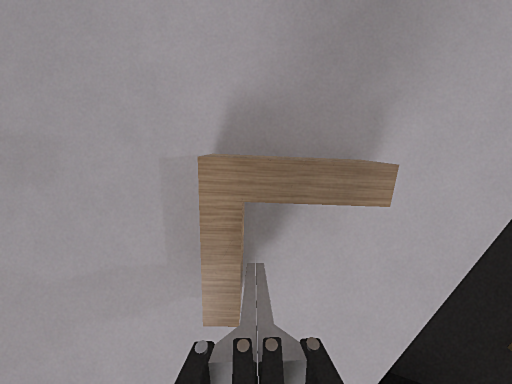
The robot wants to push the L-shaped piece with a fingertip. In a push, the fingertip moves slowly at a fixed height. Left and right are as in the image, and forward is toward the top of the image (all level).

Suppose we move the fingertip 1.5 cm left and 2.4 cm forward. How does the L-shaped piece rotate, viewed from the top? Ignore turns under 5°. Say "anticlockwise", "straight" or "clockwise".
clockwise
